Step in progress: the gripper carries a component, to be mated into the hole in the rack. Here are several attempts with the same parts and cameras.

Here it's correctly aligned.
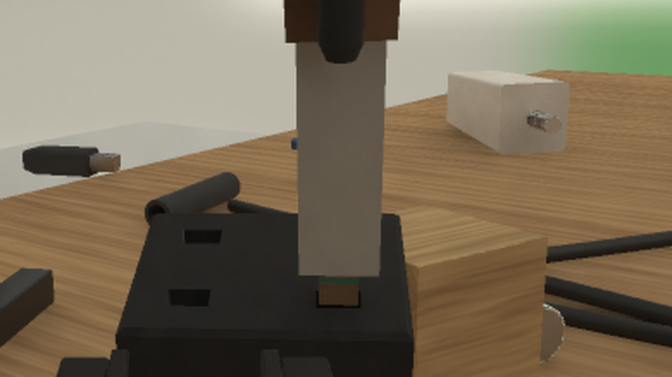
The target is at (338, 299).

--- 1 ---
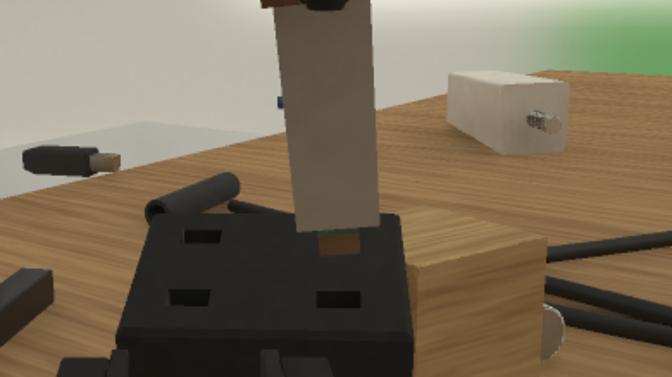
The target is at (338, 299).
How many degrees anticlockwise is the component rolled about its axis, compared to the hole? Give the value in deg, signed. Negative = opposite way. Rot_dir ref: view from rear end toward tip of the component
2

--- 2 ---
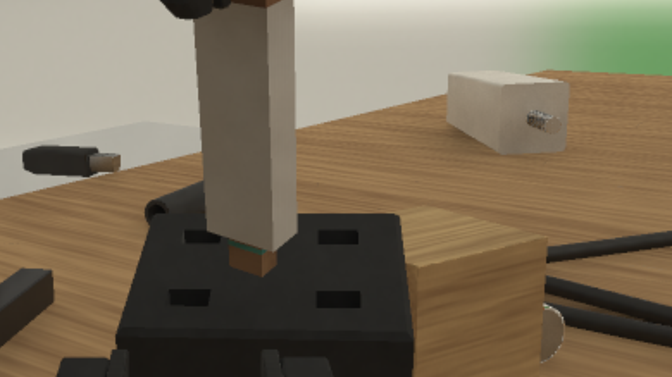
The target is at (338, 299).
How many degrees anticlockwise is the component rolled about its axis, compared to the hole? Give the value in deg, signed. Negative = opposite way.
-30
